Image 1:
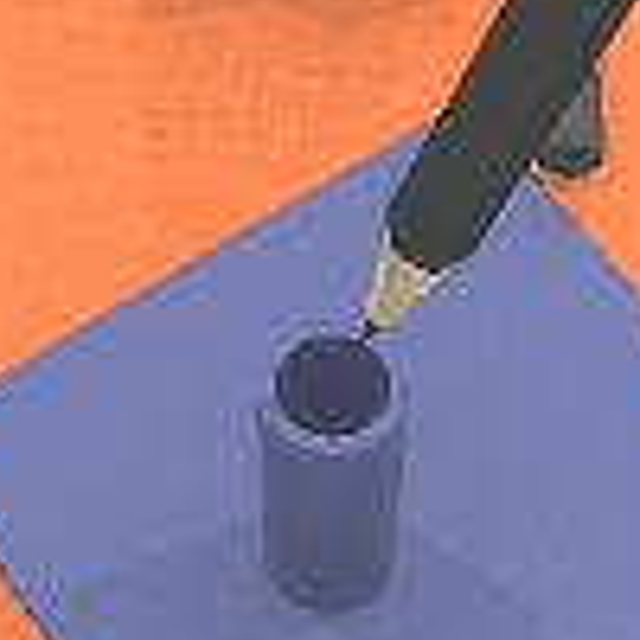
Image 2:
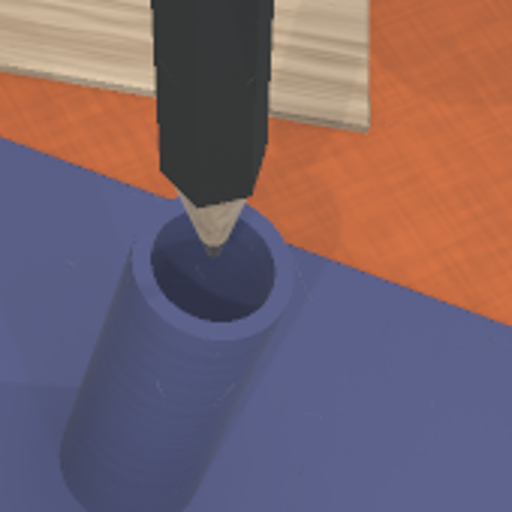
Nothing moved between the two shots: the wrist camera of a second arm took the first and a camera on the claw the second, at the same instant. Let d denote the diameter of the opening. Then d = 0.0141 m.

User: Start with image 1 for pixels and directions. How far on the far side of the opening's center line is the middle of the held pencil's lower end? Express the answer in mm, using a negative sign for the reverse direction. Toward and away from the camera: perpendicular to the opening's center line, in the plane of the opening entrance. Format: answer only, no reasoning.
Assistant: 1.9
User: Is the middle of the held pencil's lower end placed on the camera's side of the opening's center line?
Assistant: no
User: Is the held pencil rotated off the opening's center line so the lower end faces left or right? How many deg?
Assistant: left, 15.8°
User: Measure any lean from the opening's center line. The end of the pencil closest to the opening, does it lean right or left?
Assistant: It leans left.
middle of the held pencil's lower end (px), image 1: [364, 338]
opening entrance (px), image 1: [332, 385]
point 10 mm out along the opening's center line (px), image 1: [333, 343]
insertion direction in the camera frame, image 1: [-0.02, 0.47, 0.88]
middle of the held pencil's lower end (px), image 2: [213, 253]
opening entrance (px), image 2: [213, 264]
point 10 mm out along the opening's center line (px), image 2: [233, 216]
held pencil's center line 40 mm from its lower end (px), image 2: [213, 82]
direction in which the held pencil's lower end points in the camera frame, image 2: [-0.01, 0.57, 0.82]
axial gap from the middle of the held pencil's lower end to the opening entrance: 8.2 mm
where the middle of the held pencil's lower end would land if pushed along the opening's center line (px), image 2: [197, 292]
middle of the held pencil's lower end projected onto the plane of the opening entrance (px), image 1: [363, 372]
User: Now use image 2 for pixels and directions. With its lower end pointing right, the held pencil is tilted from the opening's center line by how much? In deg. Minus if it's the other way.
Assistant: 8.6
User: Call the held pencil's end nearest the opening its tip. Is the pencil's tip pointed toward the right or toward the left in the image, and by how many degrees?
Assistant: Toward the right, 8.6°
